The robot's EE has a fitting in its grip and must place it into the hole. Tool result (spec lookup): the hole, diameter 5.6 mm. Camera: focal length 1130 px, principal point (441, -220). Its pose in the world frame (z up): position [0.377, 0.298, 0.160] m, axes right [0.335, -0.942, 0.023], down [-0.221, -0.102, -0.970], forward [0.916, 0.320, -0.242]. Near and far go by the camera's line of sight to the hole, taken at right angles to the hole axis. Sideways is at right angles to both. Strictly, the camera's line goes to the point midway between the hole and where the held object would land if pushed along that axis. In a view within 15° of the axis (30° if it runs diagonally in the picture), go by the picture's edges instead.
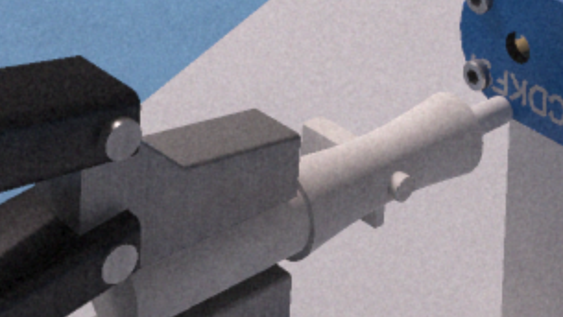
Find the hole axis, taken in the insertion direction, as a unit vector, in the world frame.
[0.90, -0.45, 0.00]

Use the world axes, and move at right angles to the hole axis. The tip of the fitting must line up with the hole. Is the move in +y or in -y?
-y

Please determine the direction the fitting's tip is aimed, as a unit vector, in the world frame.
[0.92, -0.39, -0.09]

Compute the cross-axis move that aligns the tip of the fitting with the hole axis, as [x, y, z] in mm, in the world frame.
[-1.2, -2.4, 12.5]

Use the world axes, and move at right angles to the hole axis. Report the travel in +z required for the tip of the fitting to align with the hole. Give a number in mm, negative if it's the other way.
12.5

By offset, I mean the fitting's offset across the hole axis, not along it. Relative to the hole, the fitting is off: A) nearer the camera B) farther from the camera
B

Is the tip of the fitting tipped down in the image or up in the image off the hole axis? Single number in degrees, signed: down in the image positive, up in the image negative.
1

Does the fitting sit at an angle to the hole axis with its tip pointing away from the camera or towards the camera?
Away

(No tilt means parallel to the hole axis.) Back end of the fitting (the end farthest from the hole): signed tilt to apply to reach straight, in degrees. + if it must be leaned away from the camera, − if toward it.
6°

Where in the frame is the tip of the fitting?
(501, 109)

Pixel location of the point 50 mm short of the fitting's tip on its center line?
(275, 216)

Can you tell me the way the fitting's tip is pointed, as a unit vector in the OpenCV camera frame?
[0.67, -0.08, 0.74]

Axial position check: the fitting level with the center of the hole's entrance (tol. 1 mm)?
Yes

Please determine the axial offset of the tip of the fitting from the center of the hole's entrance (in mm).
0.3 mm

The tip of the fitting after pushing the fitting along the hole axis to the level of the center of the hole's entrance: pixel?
(503, 108)
